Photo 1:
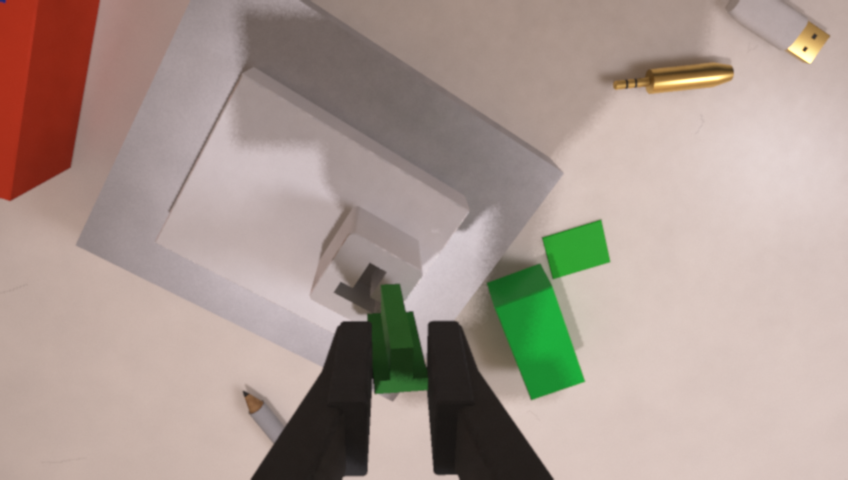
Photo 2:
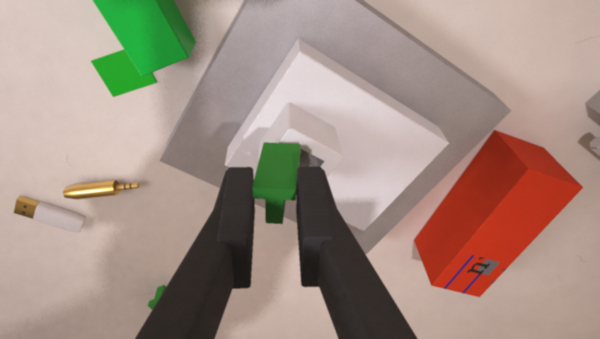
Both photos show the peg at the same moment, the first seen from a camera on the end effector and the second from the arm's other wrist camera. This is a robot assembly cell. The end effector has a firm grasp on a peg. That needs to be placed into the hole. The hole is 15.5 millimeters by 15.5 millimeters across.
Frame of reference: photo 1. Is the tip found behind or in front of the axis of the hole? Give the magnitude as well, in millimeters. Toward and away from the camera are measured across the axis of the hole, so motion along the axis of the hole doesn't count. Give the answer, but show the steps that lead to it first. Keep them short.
Photo 1: tip at (390, 304), hole at (366, 285)
Photo 2: tip at (282, 159), hole at (300, 166)
Let g be the gap along the axis, d the offset away from photo 1's camera, and s the offset to the right in photo 1
s ≈ 8.2 mm
In photo 1 it looks 5.3 mm out along the axis: 0.46 g + 0.89 d - 0.04 s = 5.3
In photo 2 it looks -3.7 mm out along the axis: 0.57 g - 0.81 d - 0.13 s = -3.7
Solving: g = 2.5 mm, d = 5.0 mm
Answer: 5.0 mm behind
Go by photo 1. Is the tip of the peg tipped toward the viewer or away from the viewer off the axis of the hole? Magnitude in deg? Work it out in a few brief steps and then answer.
Tip at (390, 304)
30 mm back along its center line: (400, 362)
If it were straight, that would be at (389, 356)
The difference has a component of 5.2 px away from the viewer
At about 3.04 px/mm, that's 5.2 / 3.04 = 1.7 mm
Its tail end leans asin(1.7 / 30) = 3° that way, so its tip points toward the viewer
Answer: 3 deg toward
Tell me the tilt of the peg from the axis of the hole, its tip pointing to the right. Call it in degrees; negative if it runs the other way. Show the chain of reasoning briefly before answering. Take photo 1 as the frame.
Tip at (390, 304)
30 mm back along its center line: (400, 362)
If it were straight, that would be at (389, 356)
The difference has a component of 11.1 px to the right
At about 3.59 px/mm, that's 11.1 / 3.59 = 3.1 mm
Its tail end leans asin(3.1 / 30) = 6° that way, so its tip points to the left
Answer: -6
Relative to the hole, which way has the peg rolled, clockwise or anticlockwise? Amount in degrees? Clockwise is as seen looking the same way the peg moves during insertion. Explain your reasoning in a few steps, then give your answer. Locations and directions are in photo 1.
Across its tip, its midline runs from (366, 305) to (413, 302)
Matched to the hole, that would run from (370, 294) to (409, 313)
So it's rolled about 31° anticlockwise
Answer: 31 deg anticlockwise
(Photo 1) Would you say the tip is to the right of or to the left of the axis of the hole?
right
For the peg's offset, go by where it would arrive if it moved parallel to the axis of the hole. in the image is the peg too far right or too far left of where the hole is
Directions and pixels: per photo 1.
too far right
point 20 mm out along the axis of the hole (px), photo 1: (363, 317)
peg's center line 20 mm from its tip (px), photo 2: (277, 185)
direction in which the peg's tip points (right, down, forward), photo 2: [0.05, -0.51, 0.86]
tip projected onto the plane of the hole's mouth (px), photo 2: (281, 155)
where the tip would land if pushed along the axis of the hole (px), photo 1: (390, 300)
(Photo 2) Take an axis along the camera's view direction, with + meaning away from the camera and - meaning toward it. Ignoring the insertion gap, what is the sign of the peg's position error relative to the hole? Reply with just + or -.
-
